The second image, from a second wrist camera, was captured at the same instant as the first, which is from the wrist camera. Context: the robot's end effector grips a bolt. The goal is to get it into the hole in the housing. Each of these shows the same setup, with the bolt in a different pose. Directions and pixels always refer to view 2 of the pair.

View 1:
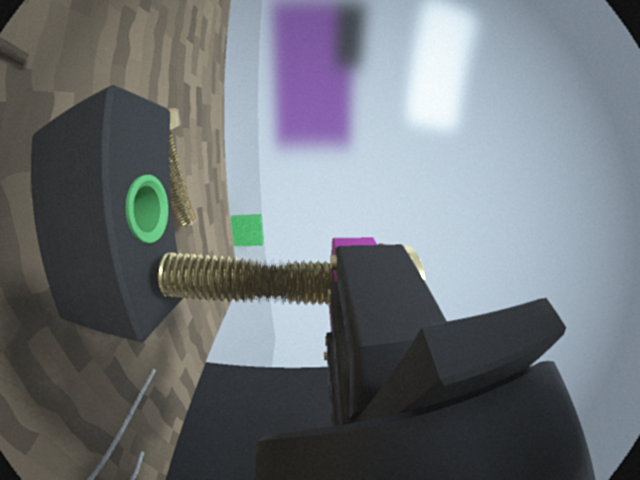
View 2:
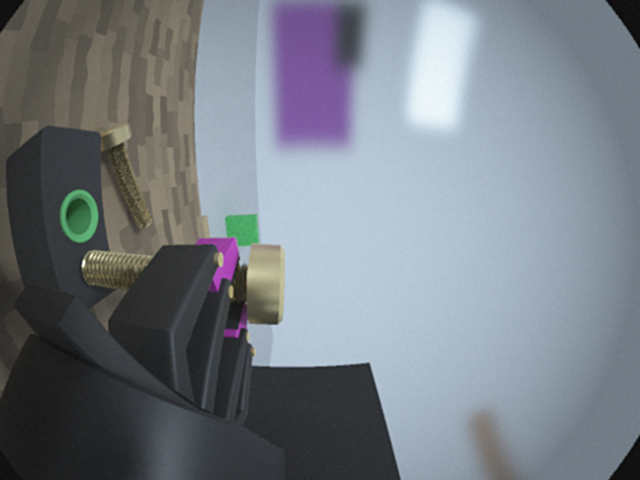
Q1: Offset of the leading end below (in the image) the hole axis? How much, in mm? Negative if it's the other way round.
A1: 28.8
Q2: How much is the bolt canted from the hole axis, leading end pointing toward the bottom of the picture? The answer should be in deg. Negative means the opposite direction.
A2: -4
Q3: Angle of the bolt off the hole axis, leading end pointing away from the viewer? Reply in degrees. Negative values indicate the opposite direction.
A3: -8
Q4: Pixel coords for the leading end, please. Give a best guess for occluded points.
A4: [91, 267]
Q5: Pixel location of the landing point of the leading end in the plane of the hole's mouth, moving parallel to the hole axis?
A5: [87, 266]
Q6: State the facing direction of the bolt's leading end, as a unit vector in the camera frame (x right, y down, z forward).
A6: [-0.98, -0.06, -0.18]

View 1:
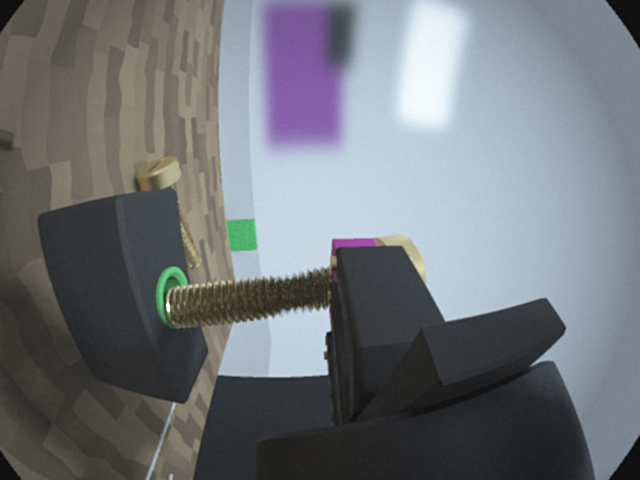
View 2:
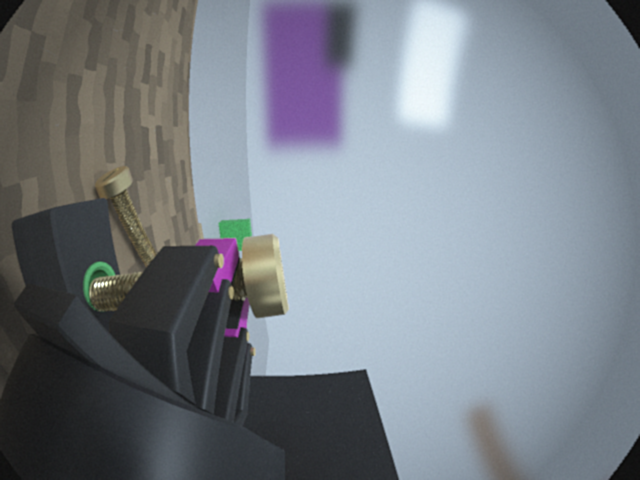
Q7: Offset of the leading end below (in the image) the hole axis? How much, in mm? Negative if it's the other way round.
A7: 4.6
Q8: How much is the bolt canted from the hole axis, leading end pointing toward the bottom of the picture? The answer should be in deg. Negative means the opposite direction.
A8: 6
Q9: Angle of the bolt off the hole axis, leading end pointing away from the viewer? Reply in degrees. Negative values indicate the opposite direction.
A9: -3
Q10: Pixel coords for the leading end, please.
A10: [99, 294]
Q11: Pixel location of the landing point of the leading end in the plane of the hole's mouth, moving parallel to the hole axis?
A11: [98, 294]
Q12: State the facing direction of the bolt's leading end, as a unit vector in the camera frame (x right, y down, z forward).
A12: [-0.98, 0.14, -0.13]

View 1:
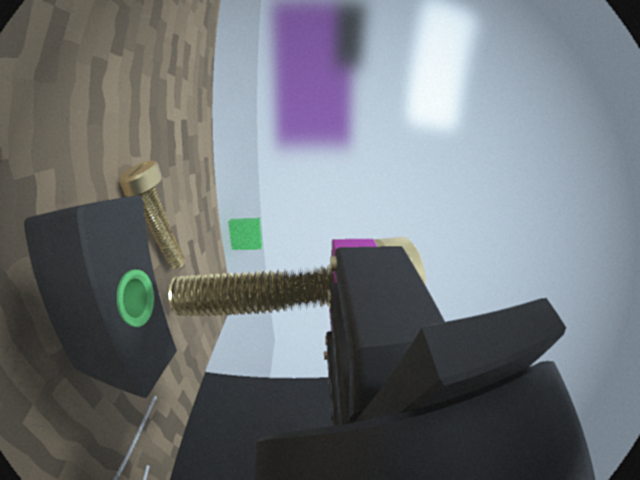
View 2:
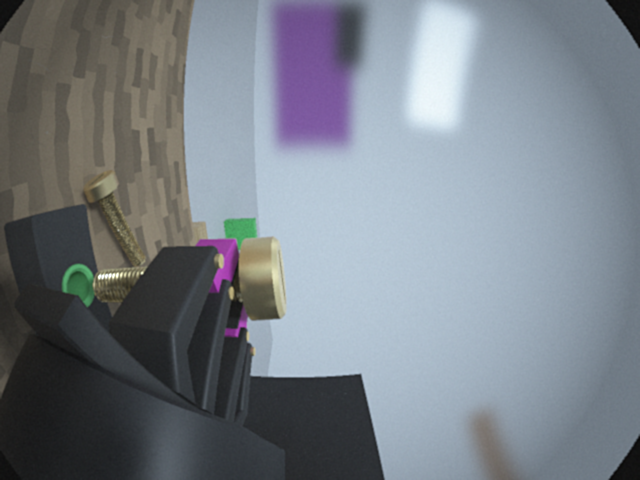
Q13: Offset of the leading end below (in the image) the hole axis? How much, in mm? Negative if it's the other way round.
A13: -3.0
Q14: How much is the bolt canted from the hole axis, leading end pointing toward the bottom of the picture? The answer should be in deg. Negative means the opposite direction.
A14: 4
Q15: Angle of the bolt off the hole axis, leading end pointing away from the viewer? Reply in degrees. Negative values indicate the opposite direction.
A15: -1
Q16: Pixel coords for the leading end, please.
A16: [103, 285]
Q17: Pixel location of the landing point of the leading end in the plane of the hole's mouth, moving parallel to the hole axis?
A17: [82, 283]
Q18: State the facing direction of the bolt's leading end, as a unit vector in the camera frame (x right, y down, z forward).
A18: [-0.99, 0.09, -0.07]
